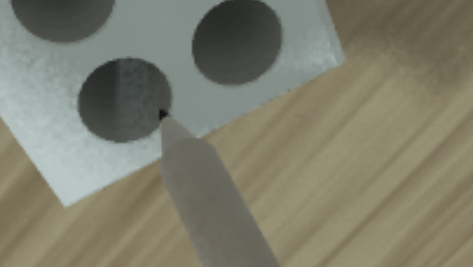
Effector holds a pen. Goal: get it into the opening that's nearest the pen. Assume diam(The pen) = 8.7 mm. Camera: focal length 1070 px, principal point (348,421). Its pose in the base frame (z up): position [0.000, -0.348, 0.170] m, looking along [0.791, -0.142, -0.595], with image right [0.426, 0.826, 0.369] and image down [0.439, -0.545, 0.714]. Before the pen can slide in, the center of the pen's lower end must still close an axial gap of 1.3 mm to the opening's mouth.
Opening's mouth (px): (126,102)
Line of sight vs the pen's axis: 30°
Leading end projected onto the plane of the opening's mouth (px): (159,106)
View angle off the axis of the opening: 34°

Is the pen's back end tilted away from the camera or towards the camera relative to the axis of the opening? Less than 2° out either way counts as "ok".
Towards

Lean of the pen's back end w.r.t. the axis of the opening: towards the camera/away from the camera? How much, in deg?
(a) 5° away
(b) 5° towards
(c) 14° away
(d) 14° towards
b

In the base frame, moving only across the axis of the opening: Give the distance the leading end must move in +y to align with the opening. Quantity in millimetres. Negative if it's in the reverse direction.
-3.4
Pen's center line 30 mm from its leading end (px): (215,216)

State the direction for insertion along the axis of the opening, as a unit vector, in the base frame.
[0.00, 0.00, -1.00]
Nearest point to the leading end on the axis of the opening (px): (128,107)
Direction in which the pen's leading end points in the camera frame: [-0.35, -0.66, 0.67]

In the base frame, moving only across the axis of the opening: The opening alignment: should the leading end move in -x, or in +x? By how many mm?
-x, 4.0 mm

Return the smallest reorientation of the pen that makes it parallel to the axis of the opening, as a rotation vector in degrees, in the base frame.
[2, 5, 0]
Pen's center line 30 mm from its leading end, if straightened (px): (220,232)

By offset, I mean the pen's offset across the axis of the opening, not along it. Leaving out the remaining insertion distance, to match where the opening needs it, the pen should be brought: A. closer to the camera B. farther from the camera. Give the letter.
A
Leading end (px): (161,111)
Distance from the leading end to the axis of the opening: 5.2 mm
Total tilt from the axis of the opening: 5°
